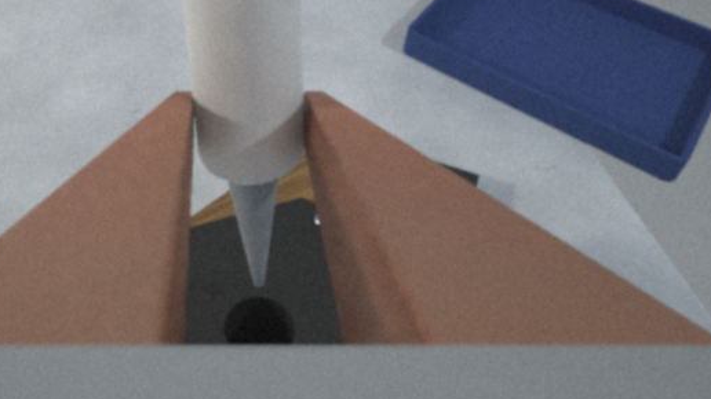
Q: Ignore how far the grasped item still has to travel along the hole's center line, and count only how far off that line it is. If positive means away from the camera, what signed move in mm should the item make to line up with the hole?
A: -5.0 mm
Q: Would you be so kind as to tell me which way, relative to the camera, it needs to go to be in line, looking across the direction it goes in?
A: Toward the camera
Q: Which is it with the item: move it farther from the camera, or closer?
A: Move it closer to the camera, 5.0 mm.
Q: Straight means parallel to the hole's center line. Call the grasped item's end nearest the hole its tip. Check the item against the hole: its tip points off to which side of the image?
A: Right
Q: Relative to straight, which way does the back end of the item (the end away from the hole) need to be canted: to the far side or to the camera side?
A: Camera side
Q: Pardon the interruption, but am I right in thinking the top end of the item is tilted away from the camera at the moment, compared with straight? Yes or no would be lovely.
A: Yes
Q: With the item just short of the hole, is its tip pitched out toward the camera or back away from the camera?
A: Out toward the camera
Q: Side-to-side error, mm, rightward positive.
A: -0.7 mm
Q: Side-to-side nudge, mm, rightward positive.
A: 0.7 mm
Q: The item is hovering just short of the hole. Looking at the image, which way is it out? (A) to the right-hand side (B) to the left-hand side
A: B
